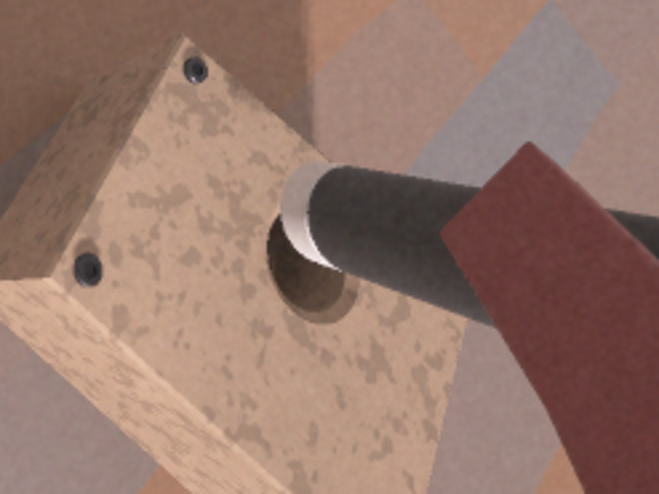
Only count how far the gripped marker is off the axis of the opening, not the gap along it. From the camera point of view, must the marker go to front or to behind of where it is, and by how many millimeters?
To behind, 9 mm
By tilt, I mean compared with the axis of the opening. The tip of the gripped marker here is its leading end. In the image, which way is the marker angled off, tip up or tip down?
Tip up
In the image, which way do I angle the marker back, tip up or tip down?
Tip down
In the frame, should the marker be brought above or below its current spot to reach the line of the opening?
Below
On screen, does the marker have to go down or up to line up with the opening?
Down
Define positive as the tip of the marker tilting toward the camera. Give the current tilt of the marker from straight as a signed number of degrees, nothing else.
-9
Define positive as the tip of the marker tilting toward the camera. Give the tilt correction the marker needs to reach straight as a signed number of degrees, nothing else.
9
